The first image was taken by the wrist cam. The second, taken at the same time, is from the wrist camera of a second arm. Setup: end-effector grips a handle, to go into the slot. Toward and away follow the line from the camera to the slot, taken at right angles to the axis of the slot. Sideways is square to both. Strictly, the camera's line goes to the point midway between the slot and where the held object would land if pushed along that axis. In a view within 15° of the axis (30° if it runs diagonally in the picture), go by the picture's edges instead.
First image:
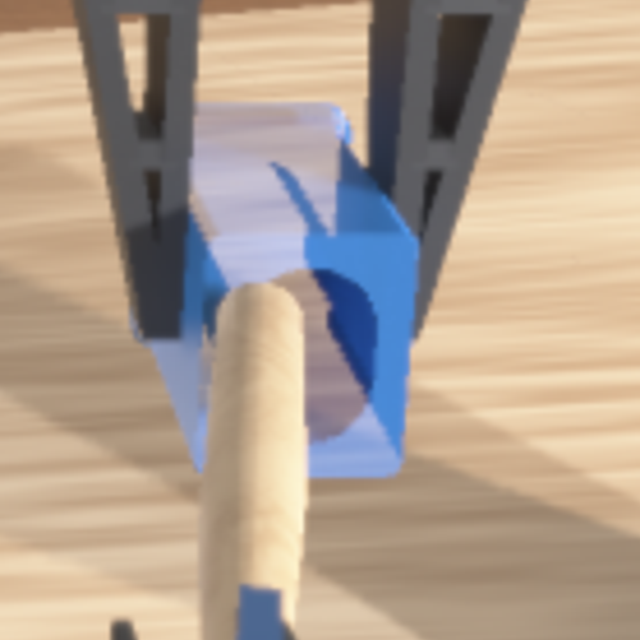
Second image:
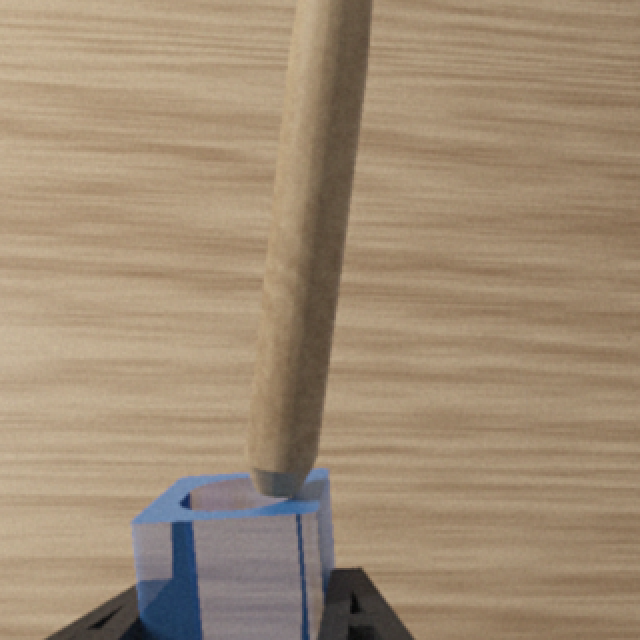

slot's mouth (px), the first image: (305, 357)
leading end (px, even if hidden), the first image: (257, 335)
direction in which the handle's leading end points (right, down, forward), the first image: [0.20, -0.20, 0.96]
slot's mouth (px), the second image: (240, 492)
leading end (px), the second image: (278, 487)
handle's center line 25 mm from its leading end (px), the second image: (302, 286)
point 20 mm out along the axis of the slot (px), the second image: (228, 336)
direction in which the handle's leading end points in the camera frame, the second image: [-0.14, 0.97, 0.20]
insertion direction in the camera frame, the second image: [0.06, 0.99, 0.12]
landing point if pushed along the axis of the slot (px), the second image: (278, 495)
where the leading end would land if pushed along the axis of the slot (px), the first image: (255, 331)

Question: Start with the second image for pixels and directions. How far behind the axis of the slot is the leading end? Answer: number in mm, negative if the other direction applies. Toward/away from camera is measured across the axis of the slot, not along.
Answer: -3.6

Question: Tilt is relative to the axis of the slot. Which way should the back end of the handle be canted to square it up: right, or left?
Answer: It should be canted left.

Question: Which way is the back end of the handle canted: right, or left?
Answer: It's canted right.

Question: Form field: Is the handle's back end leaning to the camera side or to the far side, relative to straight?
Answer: The back end leans 7° to the camera side.

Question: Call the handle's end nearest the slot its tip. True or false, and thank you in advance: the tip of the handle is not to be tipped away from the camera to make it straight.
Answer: True
